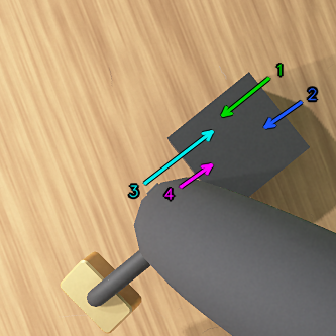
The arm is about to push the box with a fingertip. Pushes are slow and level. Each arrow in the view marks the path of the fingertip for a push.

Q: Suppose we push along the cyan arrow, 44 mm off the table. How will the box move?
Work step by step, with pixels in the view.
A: The push goes from (145, 182) to (211, 132).
In the view, it goes mostly right.
The center of mass is at (237, 145).
The push's line passes above the center of mass.
Pushing right, above the center of mass, turns it clockwise.
Answer: It slides, and turns clockwise by about 20° (seen from above).
